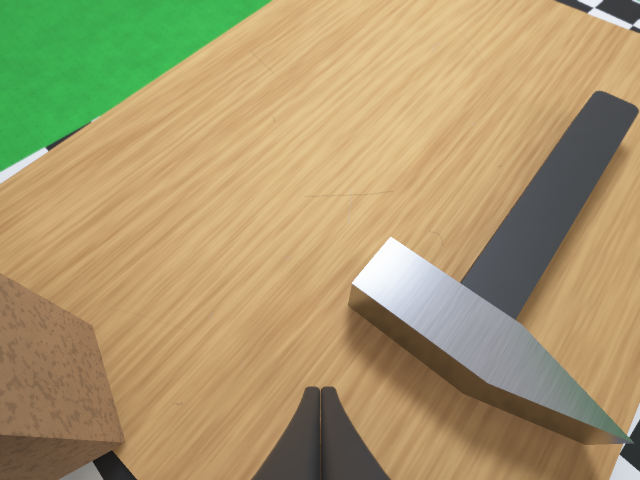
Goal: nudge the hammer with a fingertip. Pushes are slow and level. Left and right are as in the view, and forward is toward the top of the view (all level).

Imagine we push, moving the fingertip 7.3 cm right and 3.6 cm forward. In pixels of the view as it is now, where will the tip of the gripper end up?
[496, 305]

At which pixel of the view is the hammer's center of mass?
[463, 318]

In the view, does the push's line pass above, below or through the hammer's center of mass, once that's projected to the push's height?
Through it

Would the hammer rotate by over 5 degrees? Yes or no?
No

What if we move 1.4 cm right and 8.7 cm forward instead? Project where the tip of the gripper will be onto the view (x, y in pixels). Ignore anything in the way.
[349, 203]

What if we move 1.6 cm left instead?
[275, 400]

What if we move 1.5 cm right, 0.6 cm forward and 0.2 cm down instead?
[360, 384]

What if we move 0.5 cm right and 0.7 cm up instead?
[335, 398]
